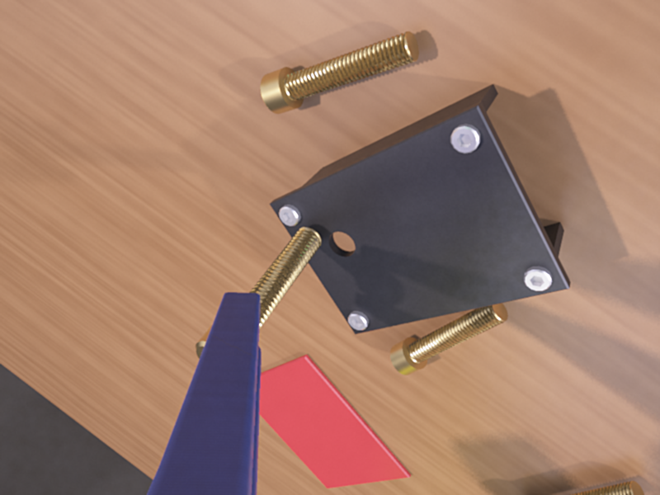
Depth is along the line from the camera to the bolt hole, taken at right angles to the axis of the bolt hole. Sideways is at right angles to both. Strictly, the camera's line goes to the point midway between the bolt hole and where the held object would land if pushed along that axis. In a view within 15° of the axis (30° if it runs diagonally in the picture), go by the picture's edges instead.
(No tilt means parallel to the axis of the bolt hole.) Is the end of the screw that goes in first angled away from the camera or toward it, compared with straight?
toward

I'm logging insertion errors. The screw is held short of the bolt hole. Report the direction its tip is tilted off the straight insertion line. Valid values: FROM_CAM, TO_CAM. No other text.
TO_CAM

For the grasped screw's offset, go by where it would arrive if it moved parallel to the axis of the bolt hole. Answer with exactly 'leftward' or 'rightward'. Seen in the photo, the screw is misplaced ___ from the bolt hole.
leftward
